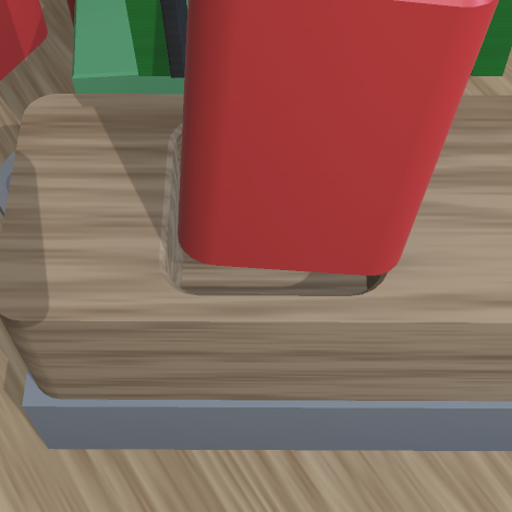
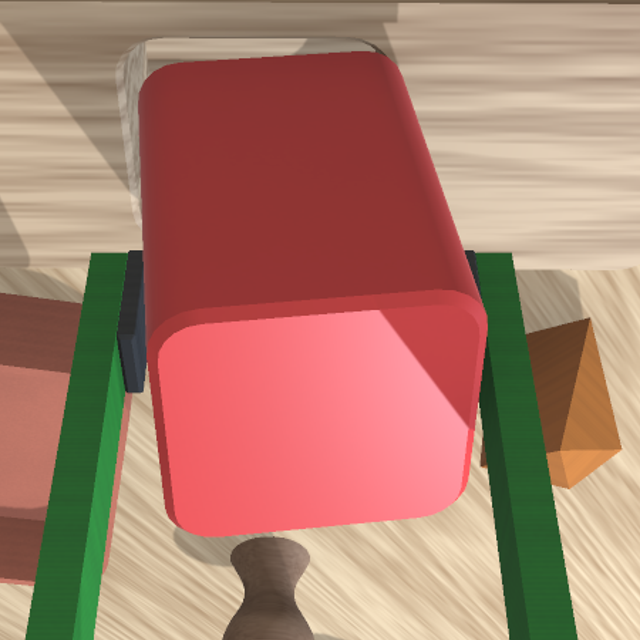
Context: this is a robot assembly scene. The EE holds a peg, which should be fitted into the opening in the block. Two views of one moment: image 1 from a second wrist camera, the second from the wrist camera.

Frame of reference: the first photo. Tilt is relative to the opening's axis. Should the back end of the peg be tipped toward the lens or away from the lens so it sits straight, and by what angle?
Toward the lens, 5°
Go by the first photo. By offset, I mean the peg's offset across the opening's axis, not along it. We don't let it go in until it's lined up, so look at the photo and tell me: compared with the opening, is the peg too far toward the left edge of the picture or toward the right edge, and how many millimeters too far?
Toward the right edge, 2.5 mm
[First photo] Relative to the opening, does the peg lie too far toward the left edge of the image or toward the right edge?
It lies too far toward the right edge.
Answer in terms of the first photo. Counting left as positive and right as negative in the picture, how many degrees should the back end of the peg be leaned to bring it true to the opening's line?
7°
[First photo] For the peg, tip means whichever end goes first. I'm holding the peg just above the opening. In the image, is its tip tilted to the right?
No
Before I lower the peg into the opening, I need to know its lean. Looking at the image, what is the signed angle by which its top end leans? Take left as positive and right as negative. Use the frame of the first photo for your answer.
-7°
